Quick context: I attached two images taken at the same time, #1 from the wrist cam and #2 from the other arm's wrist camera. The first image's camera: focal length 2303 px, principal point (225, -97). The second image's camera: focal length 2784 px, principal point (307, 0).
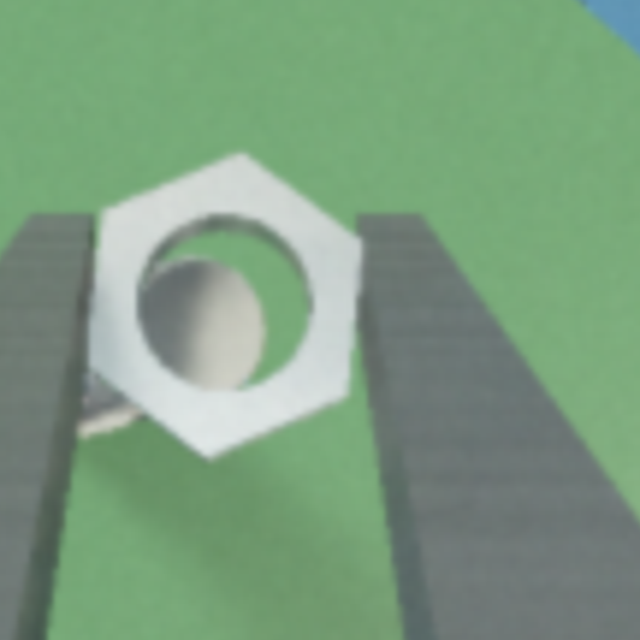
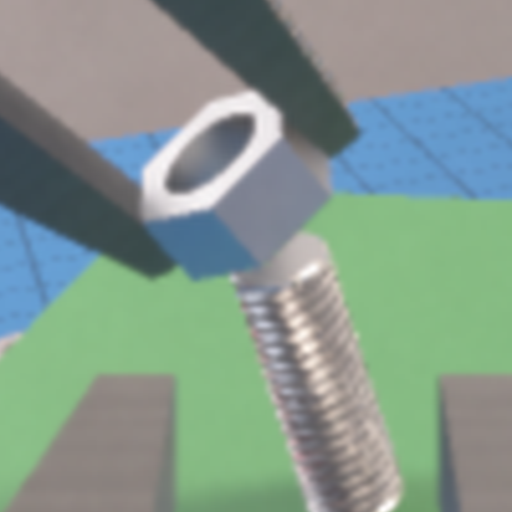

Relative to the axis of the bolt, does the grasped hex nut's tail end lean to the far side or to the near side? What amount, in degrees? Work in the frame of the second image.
0°

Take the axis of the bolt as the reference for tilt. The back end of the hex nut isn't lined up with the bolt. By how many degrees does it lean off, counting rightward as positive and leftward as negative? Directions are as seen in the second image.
-20°

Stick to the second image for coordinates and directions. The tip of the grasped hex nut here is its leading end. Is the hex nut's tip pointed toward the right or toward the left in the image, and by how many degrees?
Toward the right, 20°

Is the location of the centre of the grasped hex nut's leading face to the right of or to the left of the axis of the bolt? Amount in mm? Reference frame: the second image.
0.0 mm
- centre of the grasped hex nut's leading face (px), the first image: (224, 316)
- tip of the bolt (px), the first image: (199, 328)
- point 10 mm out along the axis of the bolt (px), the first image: (252, 310)
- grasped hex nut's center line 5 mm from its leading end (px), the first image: (224, 308)
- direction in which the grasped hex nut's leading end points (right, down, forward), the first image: [0.00, 0.28, 0.96]
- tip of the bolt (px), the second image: (278, 258)
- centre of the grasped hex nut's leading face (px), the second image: (263, 214)
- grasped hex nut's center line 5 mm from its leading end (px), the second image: (232, 178)
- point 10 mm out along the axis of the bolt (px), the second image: (248, 170)
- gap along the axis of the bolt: 4.9 mm
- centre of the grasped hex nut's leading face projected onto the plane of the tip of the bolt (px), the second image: (277, 257)
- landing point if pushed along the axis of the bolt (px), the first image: (198, 325)
